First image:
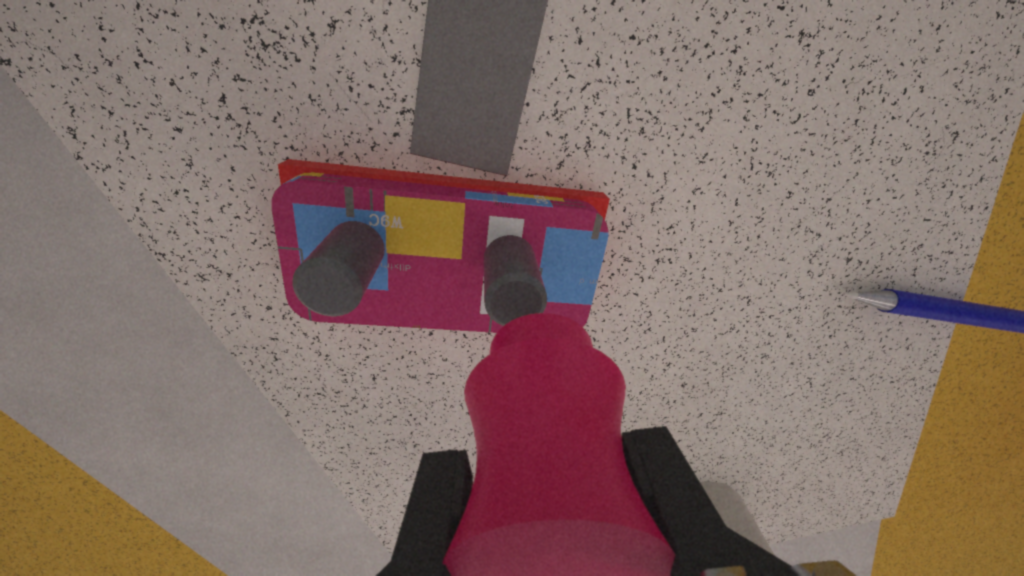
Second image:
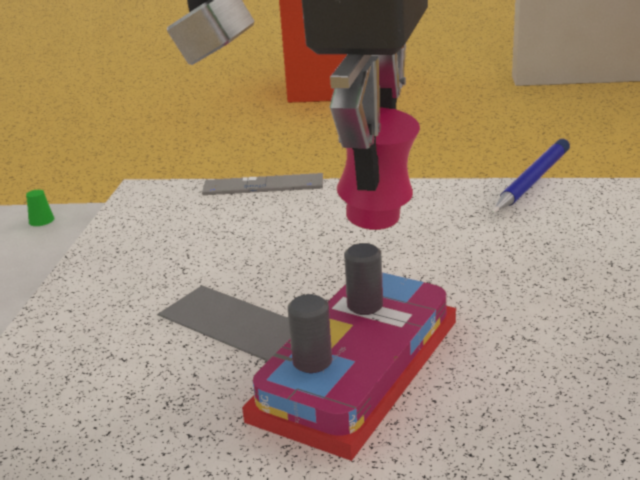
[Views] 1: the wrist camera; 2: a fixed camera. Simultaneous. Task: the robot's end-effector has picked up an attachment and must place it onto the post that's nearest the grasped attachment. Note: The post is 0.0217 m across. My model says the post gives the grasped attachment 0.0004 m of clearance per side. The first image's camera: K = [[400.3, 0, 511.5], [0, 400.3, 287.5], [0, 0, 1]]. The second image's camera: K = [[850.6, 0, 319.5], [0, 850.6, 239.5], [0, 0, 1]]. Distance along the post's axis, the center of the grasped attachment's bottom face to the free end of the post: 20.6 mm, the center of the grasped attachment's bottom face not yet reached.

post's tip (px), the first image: (516, 304)
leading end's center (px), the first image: (541, 352)
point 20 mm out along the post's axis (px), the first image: (521, 338)
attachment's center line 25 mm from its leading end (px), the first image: (546, 423)
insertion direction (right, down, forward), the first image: [-0.07, -0.47, 0.88]
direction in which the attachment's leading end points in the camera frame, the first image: [0.00, -0.58, 0.81]
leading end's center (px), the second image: (372, 215)
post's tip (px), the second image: (362, 250)
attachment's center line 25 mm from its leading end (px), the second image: (375, 177)
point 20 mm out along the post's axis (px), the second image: (361, 219)
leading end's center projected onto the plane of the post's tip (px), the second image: (373, 246)
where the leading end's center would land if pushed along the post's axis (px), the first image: (533, 315)

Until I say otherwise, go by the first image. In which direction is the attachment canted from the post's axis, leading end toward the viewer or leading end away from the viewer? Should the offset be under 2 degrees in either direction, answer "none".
toward

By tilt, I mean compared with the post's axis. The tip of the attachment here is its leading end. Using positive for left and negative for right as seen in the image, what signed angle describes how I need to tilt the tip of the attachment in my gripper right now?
5°

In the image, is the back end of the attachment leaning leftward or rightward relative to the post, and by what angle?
Leftward, 5°

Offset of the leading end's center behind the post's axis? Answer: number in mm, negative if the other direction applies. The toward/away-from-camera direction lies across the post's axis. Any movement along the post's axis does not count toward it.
6

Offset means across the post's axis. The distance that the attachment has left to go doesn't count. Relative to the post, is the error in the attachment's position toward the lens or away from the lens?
Away from the lens

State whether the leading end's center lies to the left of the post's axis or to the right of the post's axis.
right

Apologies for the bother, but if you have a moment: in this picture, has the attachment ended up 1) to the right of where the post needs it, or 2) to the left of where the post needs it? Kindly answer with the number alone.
1

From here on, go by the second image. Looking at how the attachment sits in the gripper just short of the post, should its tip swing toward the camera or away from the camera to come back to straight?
Its tip should swing 7° toward the camera.
